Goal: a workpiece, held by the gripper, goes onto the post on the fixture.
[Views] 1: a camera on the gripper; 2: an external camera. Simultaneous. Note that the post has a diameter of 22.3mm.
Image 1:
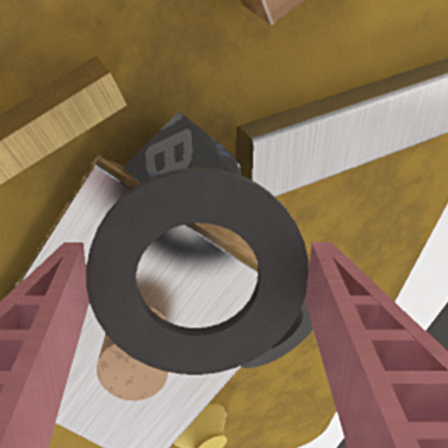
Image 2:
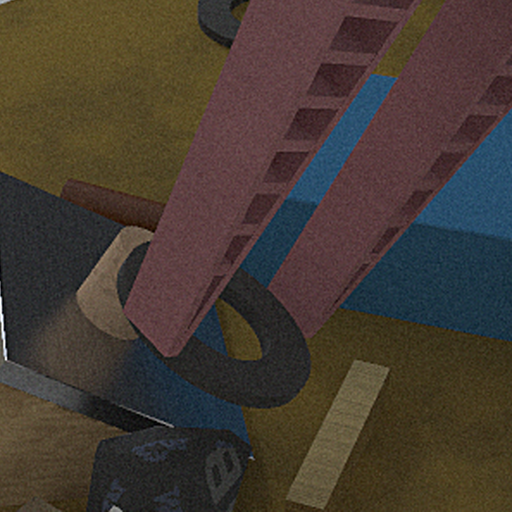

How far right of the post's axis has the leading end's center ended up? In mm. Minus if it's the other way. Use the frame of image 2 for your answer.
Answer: +25.1
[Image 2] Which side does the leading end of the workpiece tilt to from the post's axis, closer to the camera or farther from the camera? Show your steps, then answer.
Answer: Leading end at (210, 327)
10 mm back along its center line: (229, 301)
If it were straight, that would be at (230, 300)
The difference has a component of 0.8 px closer to the camera
At about 1.68 px/mm, that's 0.8 / 1.68 = 0.5 mm
Its tail end leans asin(0.5 / 10) = 3° that way, so its leading end points farther from the camera
So: farther
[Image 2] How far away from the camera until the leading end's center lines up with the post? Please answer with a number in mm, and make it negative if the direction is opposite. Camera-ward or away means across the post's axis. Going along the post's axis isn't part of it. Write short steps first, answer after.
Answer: Image 2: leading end at (210, 327), post at (152, 253)
Image 1: leading end at (197, 274), post at (132, 371)
Let g be the gap along the axis, d the offset away from image 2's camera, and s the offset to the right in image 2
s ≈ 25.1 mm
In image 2 it looks -7.0 mm out along the axis: 0.9 g + 0.45 d - 0.01 s = -7.0
In image 1 it looks 12.9 mm across the axis (right is positive): -0.8 d - 0.6 s = 12.9
Solving: g = 10.0 mm, d = -34.9 mm
So: +34.9
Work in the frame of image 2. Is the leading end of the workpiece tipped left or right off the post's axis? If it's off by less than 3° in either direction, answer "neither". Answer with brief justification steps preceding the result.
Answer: Leading end at (210, 327)
10 mm back along its center line: (229, 301)
If it were straight, that would be at (230, 300)
The difference has a component of 0.5 px left
At about 3.78 px/mm, that's 0.5 / 3.78 = 0.1 mm
Its tail end leans asin(0.1 / 10) = 1° that way, so its leading end points right
So: neither
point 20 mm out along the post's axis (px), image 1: (125, 412)
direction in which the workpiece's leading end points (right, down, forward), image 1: [-0.06, -0.44, 0.90]
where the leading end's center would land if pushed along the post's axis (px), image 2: (190, 354)
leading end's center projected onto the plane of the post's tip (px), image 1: (197, 259)
